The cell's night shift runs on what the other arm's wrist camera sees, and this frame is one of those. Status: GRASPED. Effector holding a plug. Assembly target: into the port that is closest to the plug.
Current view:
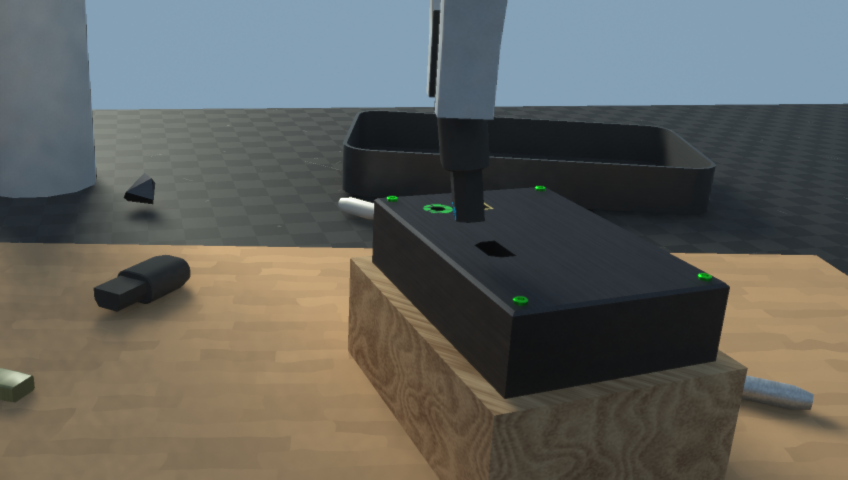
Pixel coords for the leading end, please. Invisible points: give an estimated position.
(468, 216)
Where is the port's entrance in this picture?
(493, 249)
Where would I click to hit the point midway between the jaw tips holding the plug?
(457, 104)
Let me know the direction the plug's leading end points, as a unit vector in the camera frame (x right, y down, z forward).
[0.08, 0.95, 0.31]
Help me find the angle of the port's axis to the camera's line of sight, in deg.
70°
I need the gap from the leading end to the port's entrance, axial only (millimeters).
12.4 mm
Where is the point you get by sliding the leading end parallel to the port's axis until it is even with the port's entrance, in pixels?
(465, 252)
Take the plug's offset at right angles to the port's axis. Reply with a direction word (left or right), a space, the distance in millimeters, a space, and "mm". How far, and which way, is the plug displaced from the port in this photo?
left 9.1 mm
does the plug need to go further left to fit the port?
no
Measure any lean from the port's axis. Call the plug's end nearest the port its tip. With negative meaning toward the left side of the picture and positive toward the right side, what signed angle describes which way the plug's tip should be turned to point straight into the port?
-8°
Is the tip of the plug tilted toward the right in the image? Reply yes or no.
yes
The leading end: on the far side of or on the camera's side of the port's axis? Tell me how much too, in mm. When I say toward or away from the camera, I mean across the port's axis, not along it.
Camera's side, 5.3 mm
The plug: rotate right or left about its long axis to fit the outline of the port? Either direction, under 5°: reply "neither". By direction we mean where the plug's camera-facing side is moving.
Right
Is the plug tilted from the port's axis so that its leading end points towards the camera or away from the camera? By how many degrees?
Towards, 1°
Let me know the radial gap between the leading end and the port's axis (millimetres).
10.5 mm
